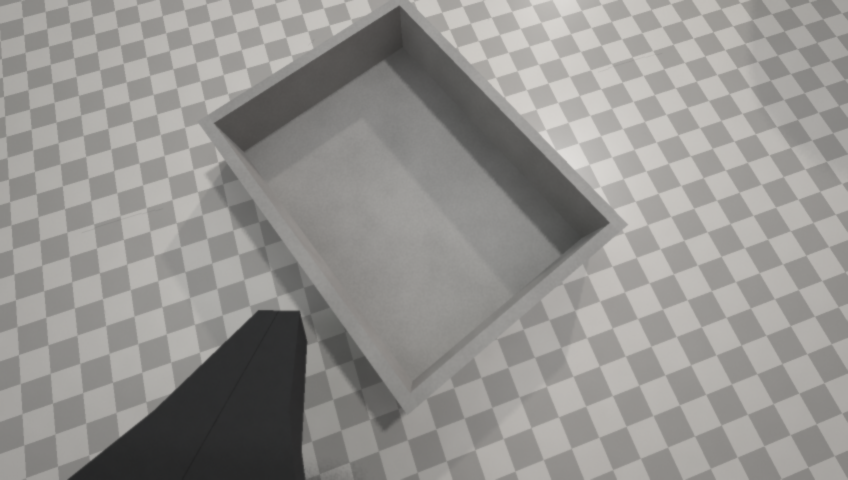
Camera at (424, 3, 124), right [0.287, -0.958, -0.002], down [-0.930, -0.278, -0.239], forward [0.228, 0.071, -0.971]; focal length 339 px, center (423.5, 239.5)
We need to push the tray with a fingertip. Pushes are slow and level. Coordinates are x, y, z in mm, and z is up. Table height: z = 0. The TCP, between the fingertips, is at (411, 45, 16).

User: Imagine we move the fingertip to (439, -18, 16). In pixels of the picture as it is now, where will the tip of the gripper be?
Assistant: (502, 296)

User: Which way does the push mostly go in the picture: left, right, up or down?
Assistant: right

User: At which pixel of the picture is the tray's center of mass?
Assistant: (406, 189)

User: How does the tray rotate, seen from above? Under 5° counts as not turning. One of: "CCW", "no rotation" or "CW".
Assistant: CCW

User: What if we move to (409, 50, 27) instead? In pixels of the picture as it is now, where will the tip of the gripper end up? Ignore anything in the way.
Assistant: (249, 325)

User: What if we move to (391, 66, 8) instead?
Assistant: (210, 366)
